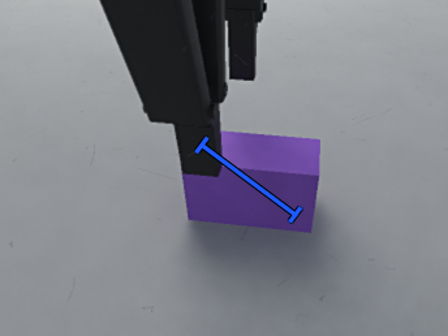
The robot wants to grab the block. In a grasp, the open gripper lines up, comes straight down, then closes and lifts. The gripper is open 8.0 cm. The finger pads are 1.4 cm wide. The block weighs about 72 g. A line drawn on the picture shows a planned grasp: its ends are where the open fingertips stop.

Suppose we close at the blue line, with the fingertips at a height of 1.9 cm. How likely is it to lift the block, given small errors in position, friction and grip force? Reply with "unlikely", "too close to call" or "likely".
likely
